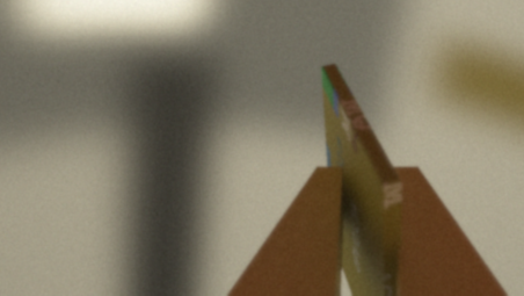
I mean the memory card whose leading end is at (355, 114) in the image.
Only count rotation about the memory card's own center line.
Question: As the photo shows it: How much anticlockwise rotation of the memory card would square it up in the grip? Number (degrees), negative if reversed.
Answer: -19
